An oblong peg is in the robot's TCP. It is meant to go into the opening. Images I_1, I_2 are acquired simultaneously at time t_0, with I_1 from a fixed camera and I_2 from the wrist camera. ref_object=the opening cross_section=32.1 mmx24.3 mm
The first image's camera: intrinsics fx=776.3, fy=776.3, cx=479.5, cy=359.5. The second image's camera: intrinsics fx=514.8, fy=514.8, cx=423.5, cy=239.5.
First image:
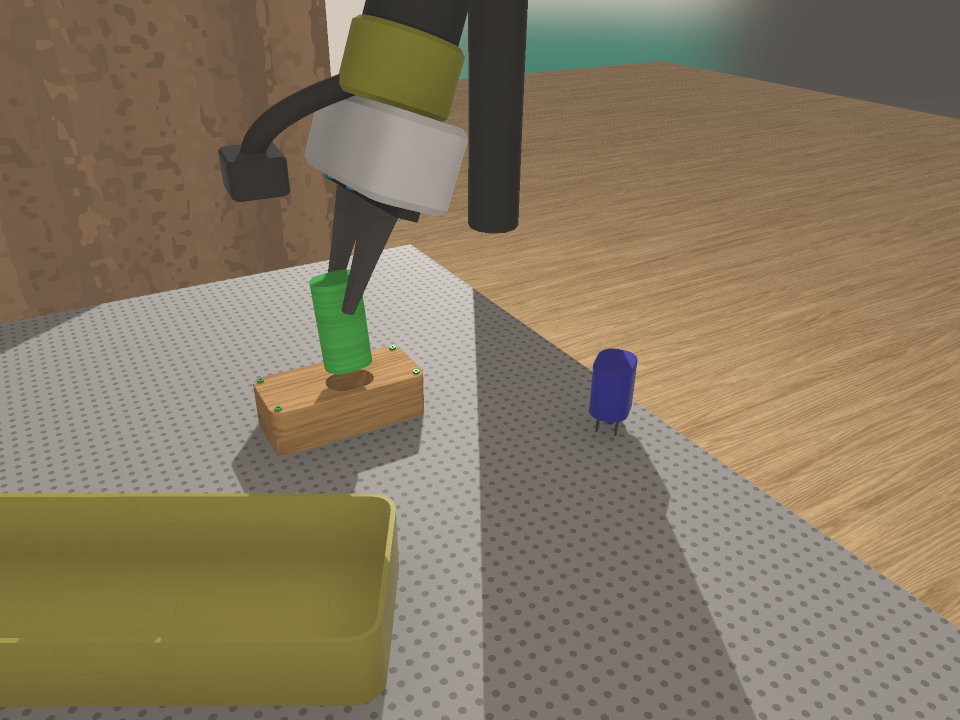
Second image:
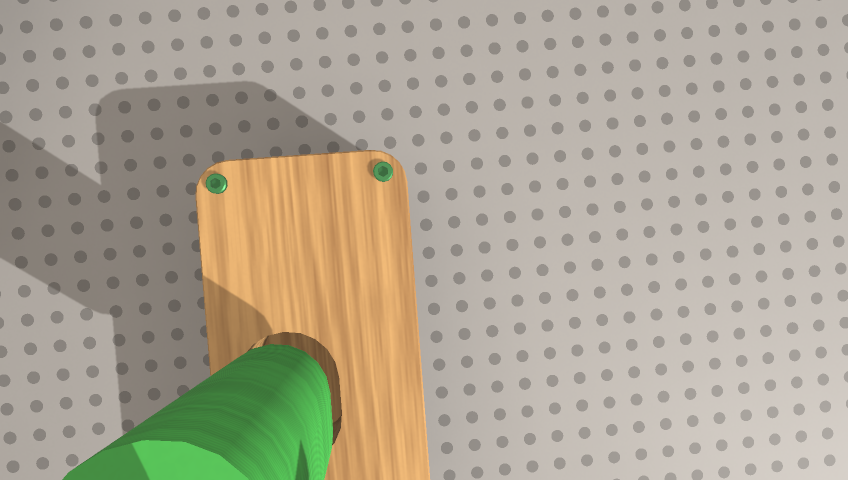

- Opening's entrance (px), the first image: (349, 379)
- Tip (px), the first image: (348, 363)
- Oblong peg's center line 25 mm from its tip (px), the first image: (342, 329)
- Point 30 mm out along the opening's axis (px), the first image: (346, 339)
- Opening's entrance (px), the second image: (289, 399)
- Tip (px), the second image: (275, 418)
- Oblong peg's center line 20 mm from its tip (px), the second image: (253, 453)
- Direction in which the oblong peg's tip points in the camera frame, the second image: [-0.09, 0.05, 0.99]
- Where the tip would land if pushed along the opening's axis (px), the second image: (288, 399)
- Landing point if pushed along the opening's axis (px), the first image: (349, 379)
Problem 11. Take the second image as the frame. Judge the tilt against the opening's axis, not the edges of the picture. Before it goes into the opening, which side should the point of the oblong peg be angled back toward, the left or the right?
It should be angled back toward the right.
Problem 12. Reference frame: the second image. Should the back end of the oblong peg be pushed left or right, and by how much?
Left, 3.0°
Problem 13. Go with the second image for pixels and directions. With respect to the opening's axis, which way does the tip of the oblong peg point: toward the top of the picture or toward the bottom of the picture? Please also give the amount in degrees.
3.4° down
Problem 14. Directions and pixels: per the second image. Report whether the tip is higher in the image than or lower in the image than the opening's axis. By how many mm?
0.0 mm
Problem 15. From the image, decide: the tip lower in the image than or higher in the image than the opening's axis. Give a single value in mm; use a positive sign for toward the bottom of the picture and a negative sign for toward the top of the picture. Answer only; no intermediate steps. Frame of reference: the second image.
0.0
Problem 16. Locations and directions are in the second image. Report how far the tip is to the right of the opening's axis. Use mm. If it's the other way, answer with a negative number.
-0.1
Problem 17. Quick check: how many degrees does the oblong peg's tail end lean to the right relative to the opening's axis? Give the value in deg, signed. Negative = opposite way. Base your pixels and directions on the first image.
-4.0
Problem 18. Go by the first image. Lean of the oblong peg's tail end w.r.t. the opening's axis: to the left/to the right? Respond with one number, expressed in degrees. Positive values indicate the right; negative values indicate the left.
-4.0
